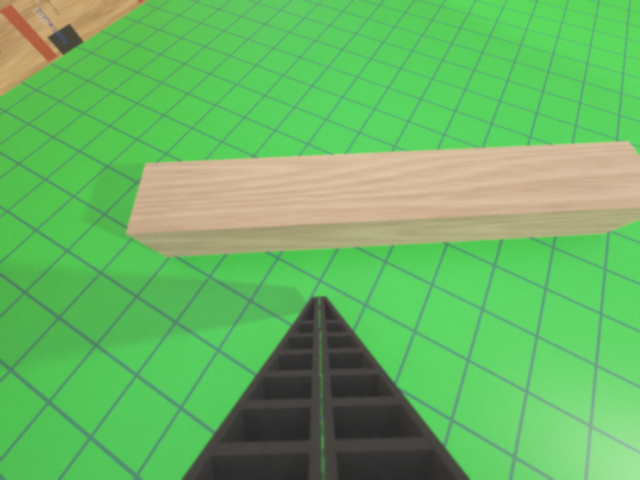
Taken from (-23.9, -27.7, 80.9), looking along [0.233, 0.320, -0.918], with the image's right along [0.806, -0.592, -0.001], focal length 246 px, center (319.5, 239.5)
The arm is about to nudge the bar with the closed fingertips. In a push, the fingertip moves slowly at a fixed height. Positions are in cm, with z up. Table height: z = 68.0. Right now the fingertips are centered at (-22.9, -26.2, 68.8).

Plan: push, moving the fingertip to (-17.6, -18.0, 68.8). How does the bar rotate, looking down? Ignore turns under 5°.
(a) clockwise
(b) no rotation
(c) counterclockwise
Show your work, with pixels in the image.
The push goes from (319, 306) to (309, 149).
In the image, it goes mostly up.
The center of mass is at (390, 200). Projected to the push's height, it's at (387, 208).
The push's line passes left of the center of mass.
Pushing up, left of the center of mass, turns it clockwise.
Answer: a

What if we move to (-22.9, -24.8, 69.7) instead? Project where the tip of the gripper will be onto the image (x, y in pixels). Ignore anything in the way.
(301, 277)
